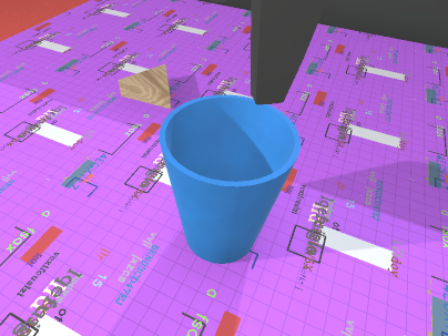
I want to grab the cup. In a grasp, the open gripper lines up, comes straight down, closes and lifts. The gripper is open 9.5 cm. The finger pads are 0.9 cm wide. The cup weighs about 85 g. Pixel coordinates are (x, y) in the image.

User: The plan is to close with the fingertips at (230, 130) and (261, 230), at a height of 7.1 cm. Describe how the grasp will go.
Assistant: It's held firmly, and lifts cleanly.
